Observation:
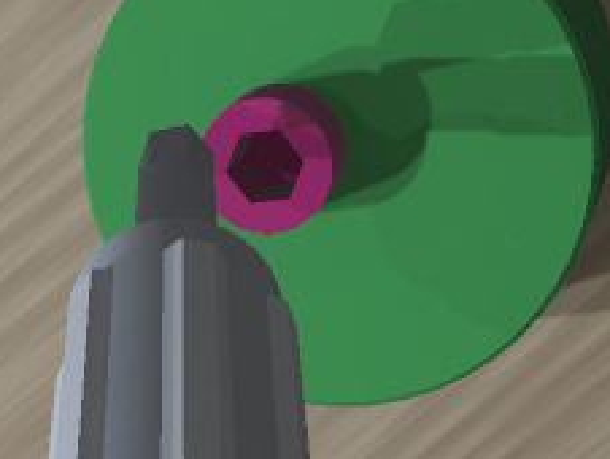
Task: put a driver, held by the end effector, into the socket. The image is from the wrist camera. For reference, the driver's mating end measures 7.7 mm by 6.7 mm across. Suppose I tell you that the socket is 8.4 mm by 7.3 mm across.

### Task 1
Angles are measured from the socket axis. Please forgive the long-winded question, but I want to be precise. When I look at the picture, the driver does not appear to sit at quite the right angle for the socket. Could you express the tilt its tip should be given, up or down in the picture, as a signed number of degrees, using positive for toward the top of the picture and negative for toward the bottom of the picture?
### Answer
-10°
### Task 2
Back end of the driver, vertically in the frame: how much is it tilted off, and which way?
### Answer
10°, down
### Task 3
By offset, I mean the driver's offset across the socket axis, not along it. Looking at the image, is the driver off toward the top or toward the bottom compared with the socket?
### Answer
It's off toward the top of the image.
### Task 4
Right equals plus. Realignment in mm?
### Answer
7.0 mm
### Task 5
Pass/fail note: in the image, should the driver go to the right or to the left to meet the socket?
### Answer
To the right
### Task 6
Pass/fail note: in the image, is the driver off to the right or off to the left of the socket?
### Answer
Off to the left
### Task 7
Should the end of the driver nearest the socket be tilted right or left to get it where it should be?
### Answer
right
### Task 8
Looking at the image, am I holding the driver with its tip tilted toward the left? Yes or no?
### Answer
Yes
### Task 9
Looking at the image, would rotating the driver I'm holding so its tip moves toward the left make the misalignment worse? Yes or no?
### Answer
Yes
